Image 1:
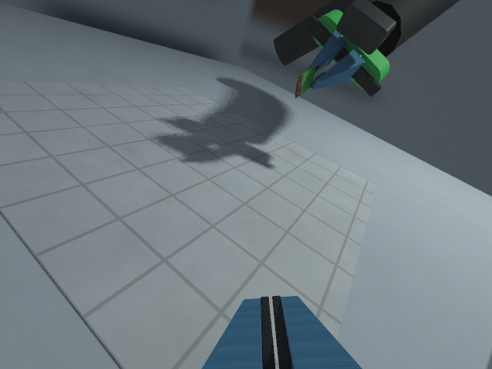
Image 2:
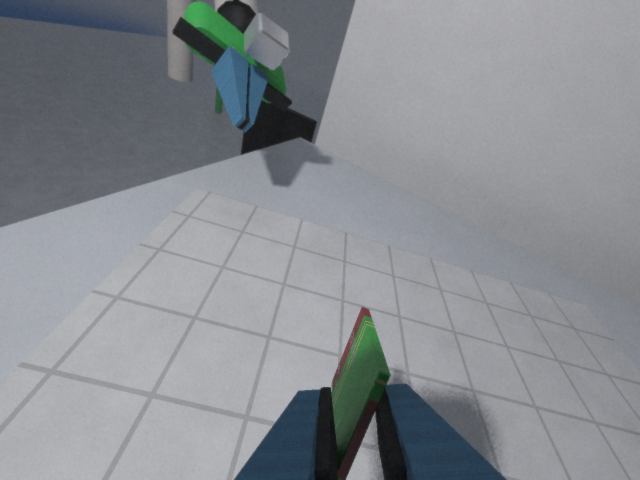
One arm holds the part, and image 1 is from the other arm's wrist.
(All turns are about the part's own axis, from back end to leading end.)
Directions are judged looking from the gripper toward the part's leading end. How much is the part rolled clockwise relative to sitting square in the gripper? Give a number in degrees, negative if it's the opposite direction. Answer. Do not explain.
+26
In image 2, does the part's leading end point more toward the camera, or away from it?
Away
